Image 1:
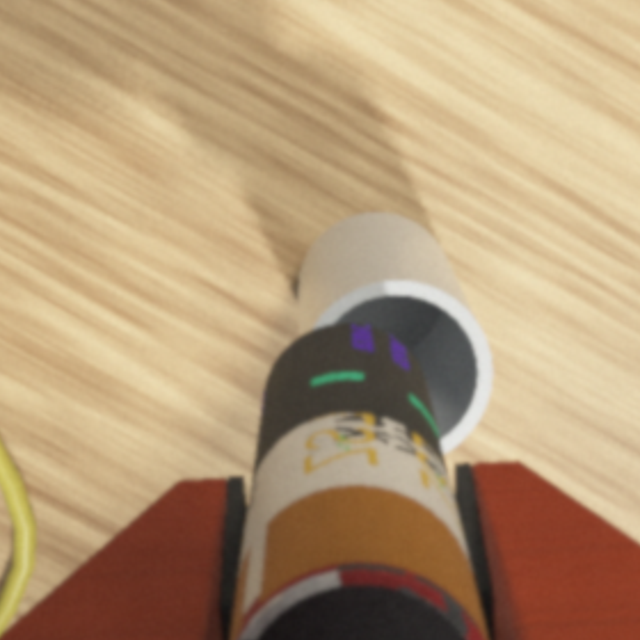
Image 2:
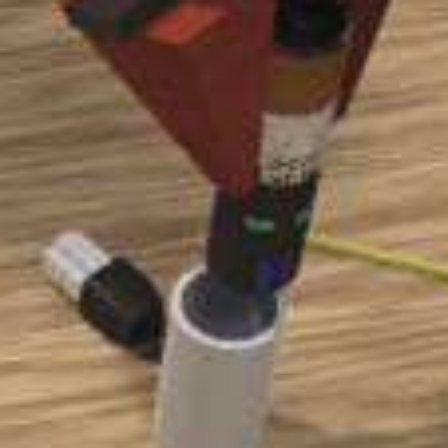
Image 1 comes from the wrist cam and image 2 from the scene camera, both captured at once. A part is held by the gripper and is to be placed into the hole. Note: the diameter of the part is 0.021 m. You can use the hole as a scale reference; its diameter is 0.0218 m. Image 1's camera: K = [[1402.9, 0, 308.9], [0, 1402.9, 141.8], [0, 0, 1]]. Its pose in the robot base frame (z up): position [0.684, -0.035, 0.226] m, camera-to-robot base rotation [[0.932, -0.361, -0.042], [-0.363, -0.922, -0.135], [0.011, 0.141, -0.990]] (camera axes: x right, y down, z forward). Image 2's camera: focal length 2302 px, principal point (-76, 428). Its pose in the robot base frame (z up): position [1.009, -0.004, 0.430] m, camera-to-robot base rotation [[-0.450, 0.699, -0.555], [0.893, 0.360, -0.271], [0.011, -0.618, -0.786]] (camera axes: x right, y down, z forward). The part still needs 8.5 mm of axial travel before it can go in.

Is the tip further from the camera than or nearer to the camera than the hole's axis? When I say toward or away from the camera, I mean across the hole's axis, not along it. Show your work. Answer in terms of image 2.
Image 2: tip at (251, 260), hole at (228, 304)
Image 1: tip at (345, 402), hole at (396, 374)
Let g be the gap along the axis, d the offset away from image 2's camera, and s the offset to the right in image 2
s ≈ 3.3 mm
In image 2 it looks 10.3 mm out along the axis: 0.67 g + 0.74 d = 10.3
In image 1 it looks -7.0 mm across the axis (right is positive): -0.92 d - 0.38 s = -7.0
Solving: g = 8.5 mm, d = 6.2 mm
=> further
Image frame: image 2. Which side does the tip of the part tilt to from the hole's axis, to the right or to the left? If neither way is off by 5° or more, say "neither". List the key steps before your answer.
Tip at (251, 260)
50 mm back along its center line: (285, 92)
If it were straight, that would be at (282, 94)
The difference has a component of 2.7 px to the right
At about 4.97 px/mm, that's 2.7 / 4.97 = 0.5 mm
Its back end leans asin(0.5 / 50) = 1° that way, so its tip points to the left
=> neither
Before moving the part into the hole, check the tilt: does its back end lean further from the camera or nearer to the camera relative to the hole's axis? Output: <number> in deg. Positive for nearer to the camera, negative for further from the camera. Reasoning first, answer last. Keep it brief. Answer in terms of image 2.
If it were straight, the part would be seen about 43° from end-on
It's seen about 44° from end-on
Its back end leans 44 - 43 = 1° further from the camera, so its tip points nearer to the camera
=> -1
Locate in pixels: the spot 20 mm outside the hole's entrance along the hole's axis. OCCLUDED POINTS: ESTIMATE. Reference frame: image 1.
(408, 426)
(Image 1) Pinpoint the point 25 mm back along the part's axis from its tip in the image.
(349, 478)
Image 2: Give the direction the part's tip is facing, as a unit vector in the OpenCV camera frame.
[-0.02, 0.63, 0.78]
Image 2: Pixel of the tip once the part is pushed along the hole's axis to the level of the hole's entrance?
(247, 286)
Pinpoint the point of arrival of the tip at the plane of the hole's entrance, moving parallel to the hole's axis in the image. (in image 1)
(343, 381)
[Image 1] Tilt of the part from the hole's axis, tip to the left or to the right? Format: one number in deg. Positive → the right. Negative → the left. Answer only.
1
